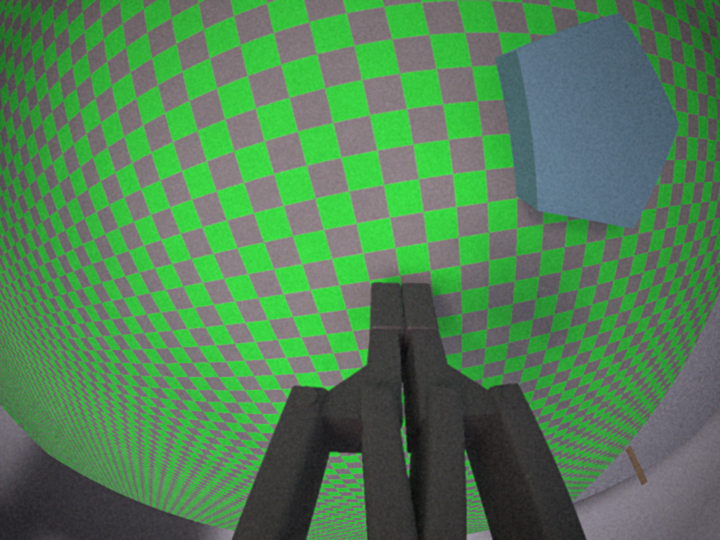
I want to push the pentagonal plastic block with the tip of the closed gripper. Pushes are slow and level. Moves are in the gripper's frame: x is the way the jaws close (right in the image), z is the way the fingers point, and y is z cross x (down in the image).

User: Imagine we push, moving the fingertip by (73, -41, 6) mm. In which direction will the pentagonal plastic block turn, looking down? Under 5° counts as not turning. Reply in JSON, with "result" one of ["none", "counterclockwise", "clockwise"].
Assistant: {"result": "counterclockwise"}
